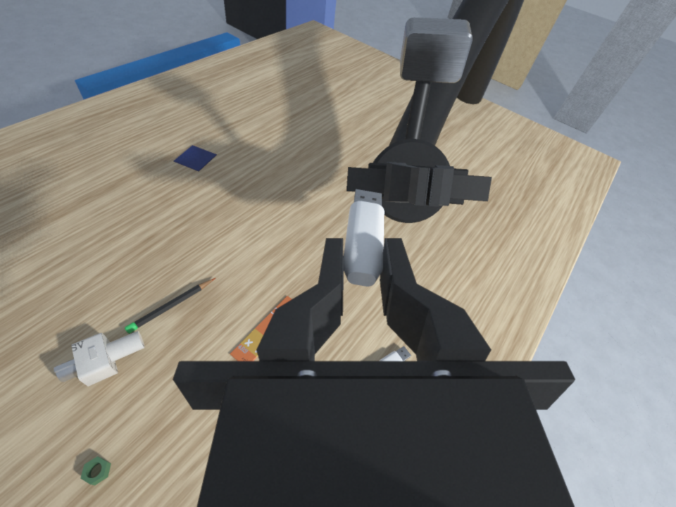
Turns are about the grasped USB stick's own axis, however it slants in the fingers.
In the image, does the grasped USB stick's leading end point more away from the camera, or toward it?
Away
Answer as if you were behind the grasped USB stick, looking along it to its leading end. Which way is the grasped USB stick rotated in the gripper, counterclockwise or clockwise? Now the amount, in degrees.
8 deg clockwise
